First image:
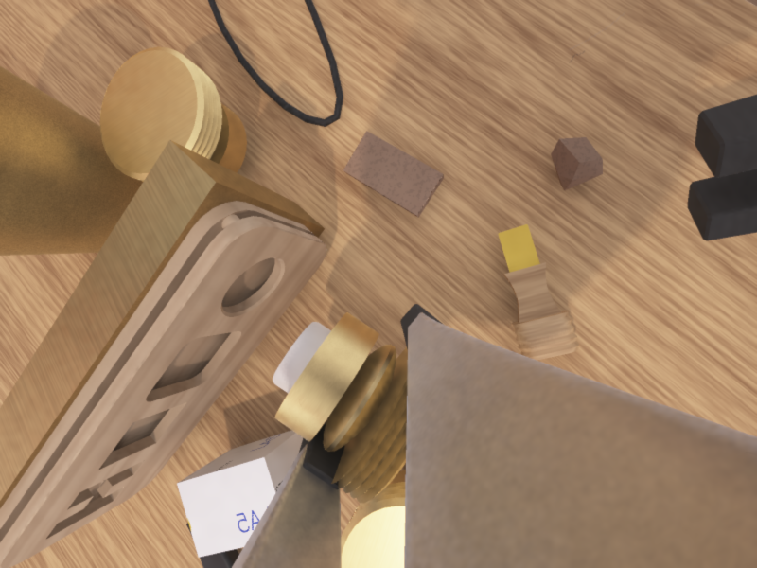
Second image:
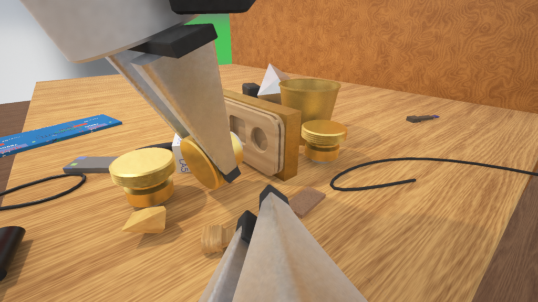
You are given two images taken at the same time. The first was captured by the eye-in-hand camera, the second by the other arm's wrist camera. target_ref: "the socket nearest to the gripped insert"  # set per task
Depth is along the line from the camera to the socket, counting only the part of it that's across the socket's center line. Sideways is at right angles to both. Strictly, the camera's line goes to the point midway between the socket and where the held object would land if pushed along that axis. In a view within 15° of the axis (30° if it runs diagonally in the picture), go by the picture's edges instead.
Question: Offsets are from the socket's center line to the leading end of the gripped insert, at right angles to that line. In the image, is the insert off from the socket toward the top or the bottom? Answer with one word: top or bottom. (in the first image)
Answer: bottom
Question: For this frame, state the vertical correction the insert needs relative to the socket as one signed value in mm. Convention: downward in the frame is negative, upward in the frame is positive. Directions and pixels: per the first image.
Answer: +5.2 mm
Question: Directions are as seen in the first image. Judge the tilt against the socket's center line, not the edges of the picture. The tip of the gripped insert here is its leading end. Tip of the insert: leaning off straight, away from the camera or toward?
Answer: Toward
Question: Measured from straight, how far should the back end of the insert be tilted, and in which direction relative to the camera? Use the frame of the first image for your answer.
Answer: 8.1°, toward the camera
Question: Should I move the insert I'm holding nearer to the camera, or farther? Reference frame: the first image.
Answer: I should move it farther.
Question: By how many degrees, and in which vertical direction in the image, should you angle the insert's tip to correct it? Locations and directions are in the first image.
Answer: 10.4° up
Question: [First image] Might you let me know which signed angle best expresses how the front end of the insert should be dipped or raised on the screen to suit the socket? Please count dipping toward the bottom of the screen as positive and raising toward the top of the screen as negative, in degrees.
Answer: -10.4°
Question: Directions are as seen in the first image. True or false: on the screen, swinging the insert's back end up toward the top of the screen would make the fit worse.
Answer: True
